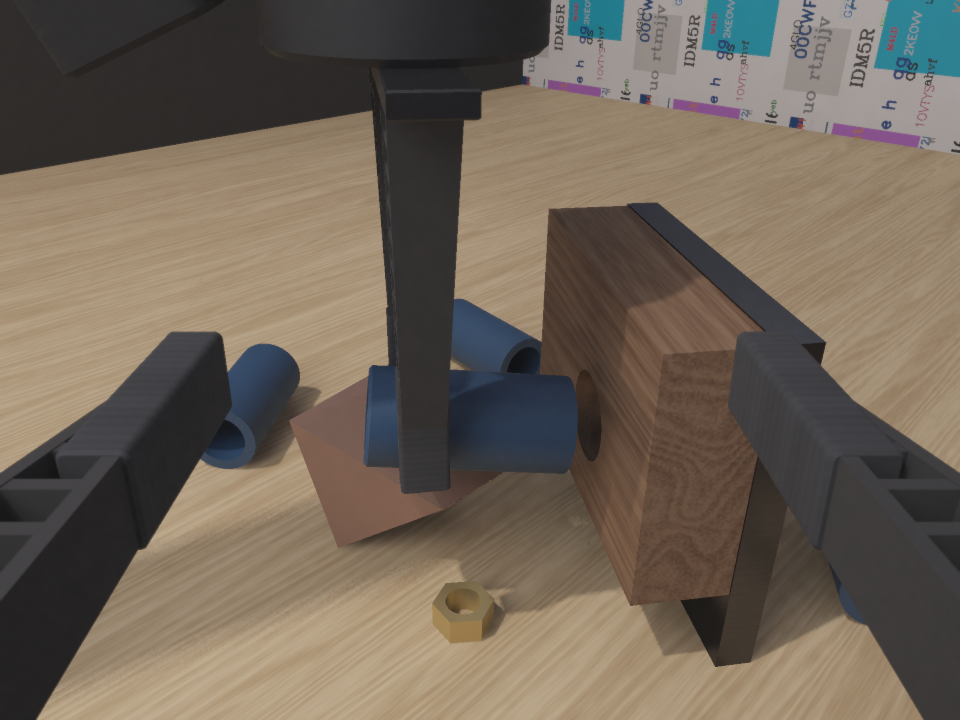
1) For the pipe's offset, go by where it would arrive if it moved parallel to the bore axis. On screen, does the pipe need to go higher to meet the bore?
Yes
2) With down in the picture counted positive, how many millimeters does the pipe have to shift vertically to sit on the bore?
-2.6 mm
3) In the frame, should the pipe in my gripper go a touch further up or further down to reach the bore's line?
up
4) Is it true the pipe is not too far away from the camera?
Yes
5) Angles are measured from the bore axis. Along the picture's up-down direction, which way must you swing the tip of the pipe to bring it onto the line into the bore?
Upward
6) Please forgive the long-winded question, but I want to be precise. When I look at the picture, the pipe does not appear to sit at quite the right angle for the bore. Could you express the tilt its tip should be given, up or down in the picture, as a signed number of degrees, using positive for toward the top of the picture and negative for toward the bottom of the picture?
+7°
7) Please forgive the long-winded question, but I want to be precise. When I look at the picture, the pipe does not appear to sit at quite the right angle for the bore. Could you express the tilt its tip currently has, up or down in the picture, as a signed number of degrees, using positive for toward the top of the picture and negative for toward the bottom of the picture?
-7°
